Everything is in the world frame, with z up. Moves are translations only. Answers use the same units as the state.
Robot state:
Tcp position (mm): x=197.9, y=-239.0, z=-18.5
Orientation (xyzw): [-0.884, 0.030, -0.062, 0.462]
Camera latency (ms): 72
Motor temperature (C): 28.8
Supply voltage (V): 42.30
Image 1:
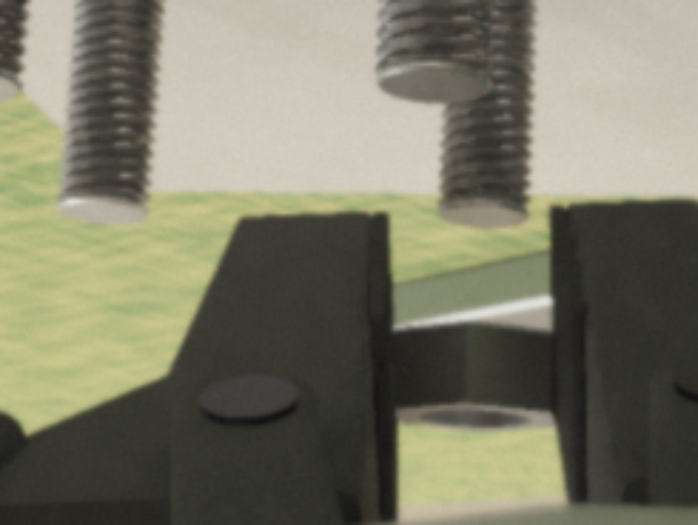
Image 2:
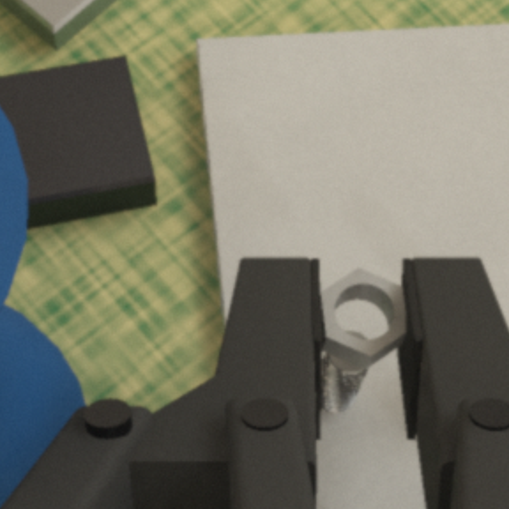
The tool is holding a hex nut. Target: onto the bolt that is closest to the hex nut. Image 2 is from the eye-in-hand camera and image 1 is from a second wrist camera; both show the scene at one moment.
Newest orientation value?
[-0.884, 0.030, -0.062, 0.462]
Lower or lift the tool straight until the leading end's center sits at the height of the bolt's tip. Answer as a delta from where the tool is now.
x=0.0, y=0.0, z=-7.4
